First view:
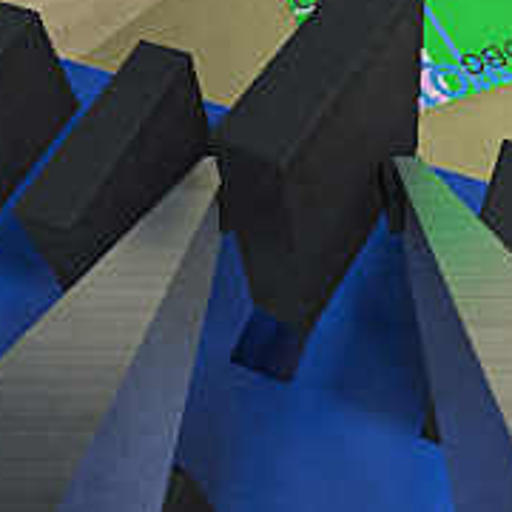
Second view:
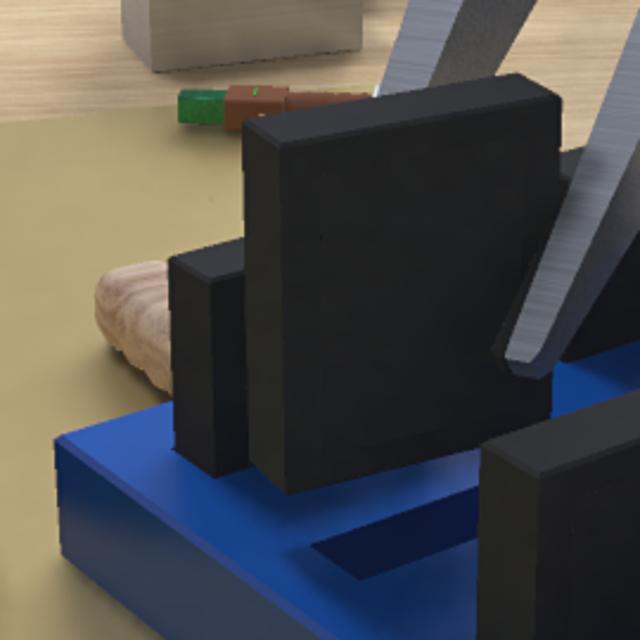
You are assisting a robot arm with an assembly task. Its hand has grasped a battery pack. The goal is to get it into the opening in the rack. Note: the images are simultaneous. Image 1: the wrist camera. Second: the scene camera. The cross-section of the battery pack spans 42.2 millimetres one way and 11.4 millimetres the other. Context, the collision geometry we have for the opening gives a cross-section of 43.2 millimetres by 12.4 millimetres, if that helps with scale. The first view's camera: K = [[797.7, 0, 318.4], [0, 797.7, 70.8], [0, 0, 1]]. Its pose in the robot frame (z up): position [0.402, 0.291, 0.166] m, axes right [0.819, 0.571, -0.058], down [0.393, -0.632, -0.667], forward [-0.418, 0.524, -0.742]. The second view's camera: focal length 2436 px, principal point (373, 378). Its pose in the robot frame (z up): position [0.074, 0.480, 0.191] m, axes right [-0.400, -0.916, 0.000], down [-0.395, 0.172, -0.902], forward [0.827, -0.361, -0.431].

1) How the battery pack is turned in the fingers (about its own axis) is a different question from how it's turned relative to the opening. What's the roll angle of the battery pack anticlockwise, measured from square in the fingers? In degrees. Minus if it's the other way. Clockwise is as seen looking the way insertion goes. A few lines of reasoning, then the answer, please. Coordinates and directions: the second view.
Across its bottom, its midline runs from (270, 479) to (526, 417)
Square in the fingers, that would run from (323, 507) to (473, 393)
So it's rolled about 31° clockwise
Answer: -31

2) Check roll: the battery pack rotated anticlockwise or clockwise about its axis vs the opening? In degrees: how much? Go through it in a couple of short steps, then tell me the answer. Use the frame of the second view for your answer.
Across its bottom, its midline runs from (270, 479) to (526, 417)
Matched to the opening, that would run from (281, 488) to (515, 410)
So it's rolled about 8° clockwise
Answer: Clockwise, 8°

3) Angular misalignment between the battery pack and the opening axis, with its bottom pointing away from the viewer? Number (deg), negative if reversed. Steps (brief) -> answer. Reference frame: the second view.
If it were straight, the battery pack would be seen about 63° from end-on
It's seen about 63° from end-on
Its upper end leans 63 - 63 = 0°
Answer: 0

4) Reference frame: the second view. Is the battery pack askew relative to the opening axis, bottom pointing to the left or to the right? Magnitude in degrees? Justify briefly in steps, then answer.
Bottom at (402, 448)
50 mm back along its center line: (404, 112)
If it were straight, that would be at (404, 112)
The difference has a component of 0.0 px to the right
At about 7.55 px/mm, that's 0.0 / 7.55 = 0.0 mm
Its upper end leans asin(0.0 / 50) = 0° that way
Answer: 0°

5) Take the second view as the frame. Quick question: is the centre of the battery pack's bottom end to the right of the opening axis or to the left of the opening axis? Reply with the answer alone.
Left

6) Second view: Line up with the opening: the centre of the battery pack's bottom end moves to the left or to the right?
Right

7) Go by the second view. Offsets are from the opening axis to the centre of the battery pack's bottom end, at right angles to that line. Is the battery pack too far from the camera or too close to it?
Too far from the camera, by 1.2 mm.

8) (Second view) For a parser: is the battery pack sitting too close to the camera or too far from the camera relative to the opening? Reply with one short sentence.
It is too far from the camera.
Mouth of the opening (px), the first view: (304, 271)
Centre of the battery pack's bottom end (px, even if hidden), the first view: (340, 229)
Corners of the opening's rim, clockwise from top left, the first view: (317, 177), (371, 193), (289, 385), (228, 361)
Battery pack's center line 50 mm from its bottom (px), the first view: (327, 47)
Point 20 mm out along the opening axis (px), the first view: (296, 217)
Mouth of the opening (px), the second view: (457, 518)
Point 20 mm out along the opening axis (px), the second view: (459, 392)
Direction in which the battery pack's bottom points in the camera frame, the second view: [0.00, 0.90, 0.43]
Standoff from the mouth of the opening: 10.6 mm
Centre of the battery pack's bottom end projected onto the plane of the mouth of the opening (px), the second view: (401, 513)
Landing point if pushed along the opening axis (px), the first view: (342, 256)
